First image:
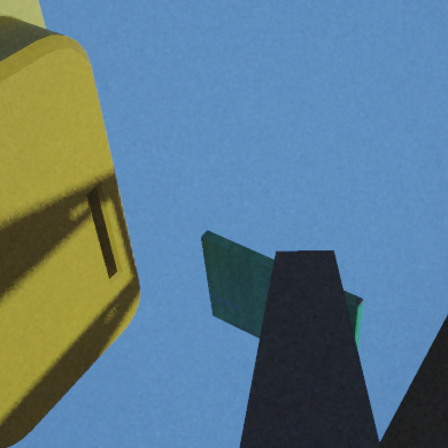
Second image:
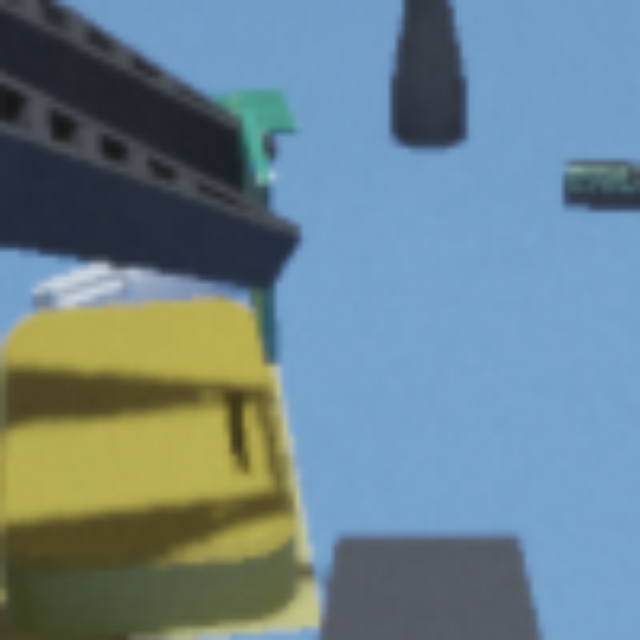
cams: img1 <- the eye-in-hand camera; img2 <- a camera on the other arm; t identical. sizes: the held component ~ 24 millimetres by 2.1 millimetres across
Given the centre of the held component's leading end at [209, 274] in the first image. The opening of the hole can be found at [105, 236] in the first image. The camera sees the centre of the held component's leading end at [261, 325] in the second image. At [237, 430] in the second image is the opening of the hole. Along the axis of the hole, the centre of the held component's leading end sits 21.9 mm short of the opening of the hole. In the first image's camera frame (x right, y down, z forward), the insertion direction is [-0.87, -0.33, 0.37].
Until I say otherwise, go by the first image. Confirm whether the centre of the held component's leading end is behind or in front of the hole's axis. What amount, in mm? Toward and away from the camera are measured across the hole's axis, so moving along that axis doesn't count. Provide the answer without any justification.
behind, 5.1 mm

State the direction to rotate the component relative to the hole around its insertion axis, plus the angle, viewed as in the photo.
clockwise, 2°

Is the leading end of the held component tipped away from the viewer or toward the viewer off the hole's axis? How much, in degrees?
0°
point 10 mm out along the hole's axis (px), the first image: [144, 255]
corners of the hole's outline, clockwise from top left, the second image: [223, 390], [239, 389], [251, 473], [235, 475]
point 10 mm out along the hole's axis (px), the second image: [235, 379]
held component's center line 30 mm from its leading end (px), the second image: [256, 156]
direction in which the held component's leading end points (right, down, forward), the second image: [0.00, 0.87, 0.50]
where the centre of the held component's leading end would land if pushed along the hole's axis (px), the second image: [265, 440]
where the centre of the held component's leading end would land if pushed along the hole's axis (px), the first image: [122, 234]

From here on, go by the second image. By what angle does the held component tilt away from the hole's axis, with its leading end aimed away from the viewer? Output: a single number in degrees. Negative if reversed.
0
